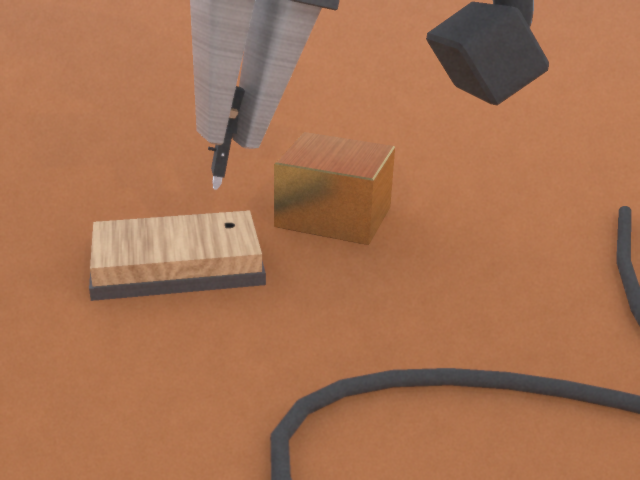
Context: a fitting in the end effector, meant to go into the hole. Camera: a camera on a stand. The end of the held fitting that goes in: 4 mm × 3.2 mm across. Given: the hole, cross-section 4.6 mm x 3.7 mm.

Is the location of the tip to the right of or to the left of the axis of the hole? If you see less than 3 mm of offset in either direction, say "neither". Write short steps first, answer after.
Tip at (214, 188), hole at (228, 225)
Gap along the axis ≈ 18.5 mm
Pushed straight in, it lands at (216, 232)
Its miss has a component of 12.5 px left
Scale that way ≈ 2.65 px/mm
Offset = 12.5 / 2.65 = 4.7 mm
Answer: Left
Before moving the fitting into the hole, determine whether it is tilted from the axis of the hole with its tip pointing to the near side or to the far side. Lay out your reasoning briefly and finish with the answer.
If it were straight, the fitting would be seen about 63° from end-on
It's seen about 75° from end-on
Its back end leans 75 - 63 = 12° to the far side, so its tip points to the near side
Answer: Near side
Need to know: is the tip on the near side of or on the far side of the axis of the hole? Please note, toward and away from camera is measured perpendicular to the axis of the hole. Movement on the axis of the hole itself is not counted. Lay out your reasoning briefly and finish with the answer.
Tip at (214, 188), hole at (228, 225)
Gap along the axis ≈ 18.5 mm
Pushed straight in, it lands at (216, 232)
Its miss has a component of 6.8 px to the near side
Scale that way ≈ 1.29 px/mm
Offset = 6.8 / 1.29 = 5.3 mm
Answer: Near side
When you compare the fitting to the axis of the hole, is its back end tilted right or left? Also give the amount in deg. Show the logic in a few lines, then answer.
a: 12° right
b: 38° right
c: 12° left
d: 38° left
Tip at (214, 188)
10 mm back along its center line: (219, 162)
If it were straight, that would be at (213, 163)
The difference has a component of 5.9 px right
At about 2.79 px/mm, that's 5.9 / 2.79 = 2.1 mm
Its back end leans asin(2.1 / 10) = 12° that way, so its tip points left
Answer: a
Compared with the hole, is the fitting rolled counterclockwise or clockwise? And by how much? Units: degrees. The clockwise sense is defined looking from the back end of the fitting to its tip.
Hard to tell from this view: somewhere between 19° clockwise and 23° counterclockwise. A closer look or another angle would help.
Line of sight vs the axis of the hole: 61°
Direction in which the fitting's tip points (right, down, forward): [-0.21, 0.94, 0.28]
